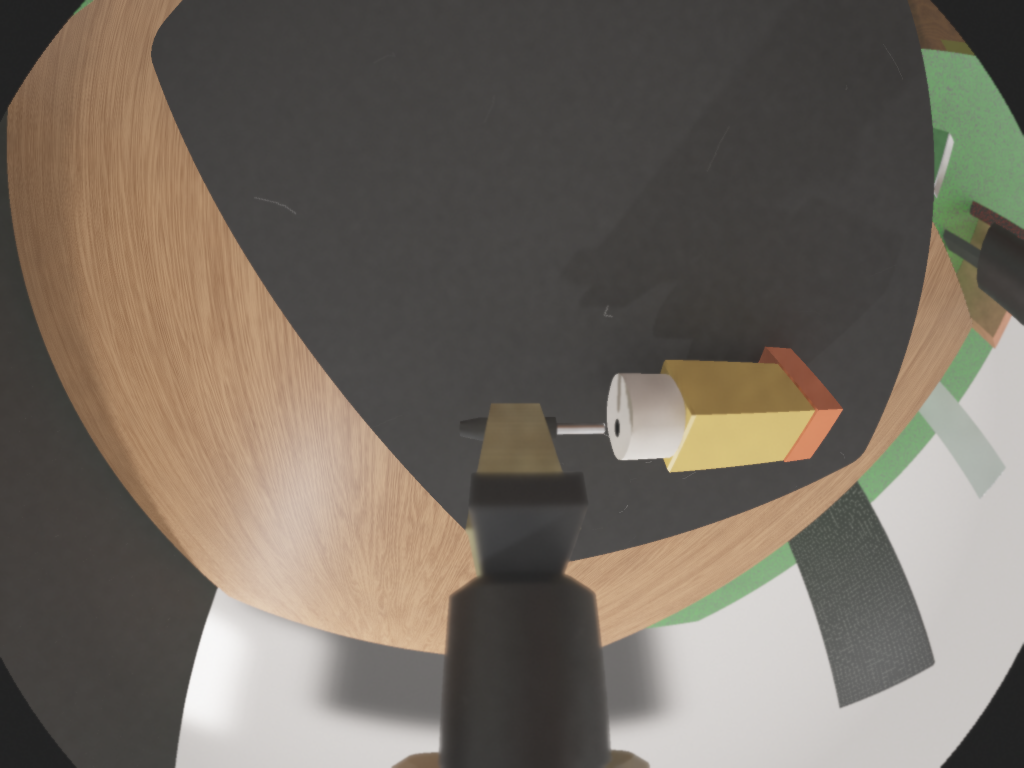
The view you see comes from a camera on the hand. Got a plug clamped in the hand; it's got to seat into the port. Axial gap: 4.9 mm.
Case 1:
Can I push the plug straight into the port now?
Yes. It's lined up and straight, so push it straight in.
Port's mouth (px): (617, 428)
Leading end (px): (604, 427)
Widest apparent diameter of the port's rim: 12 px
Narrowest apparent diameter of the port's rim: 4 px
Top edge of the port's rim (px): (617, 422)
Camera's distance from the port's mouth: 13.1 cm
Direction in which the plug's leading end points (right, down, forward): [1.00, 0.00, 0.00]
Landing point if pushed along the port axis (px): (617, 427)
